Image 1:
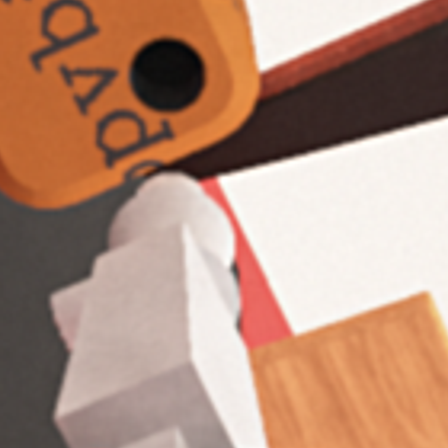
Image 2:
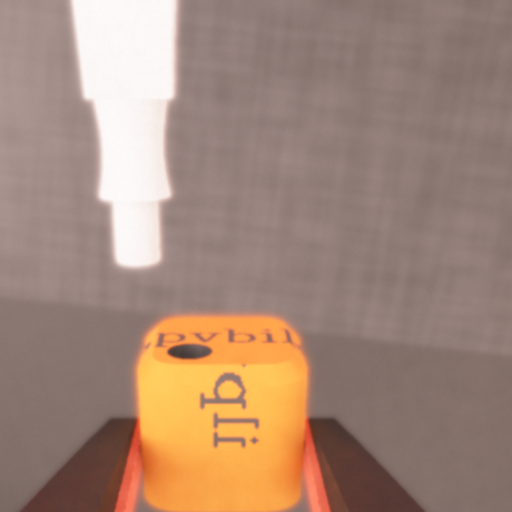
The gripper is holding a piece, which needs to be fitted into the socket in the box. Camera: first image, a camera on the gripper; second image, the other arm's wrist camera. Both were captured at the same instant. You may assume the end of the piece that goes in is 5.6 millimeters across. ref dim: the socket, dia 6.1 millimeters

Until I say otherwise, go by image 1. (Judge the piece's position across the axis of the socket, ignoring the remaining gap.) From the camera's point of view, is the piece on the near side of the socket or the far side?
The far side.
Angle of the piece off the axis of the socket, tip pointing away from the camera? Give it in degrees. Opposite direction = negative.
0
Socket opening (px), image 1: (167, 75)
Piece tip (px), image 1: (170, 209)
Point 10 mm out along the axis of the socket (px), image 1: (167, 110)
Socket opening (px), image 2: (189, 351)
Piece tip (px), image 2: (138, 260)
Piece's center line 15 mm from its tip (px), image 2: (132, 137)
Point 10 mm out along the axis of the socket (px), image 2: (188, 277)
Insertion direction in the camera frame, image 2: [0.00, 0.91, 0.42]
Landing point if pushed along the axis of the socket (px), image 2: (142, 344)
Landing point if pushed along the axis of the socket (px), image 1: (170, 163)
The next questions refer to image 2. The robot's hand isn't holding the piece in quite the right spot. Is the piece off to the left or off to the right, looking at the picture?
It's off to the left.
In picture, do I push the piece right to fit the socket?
Yes
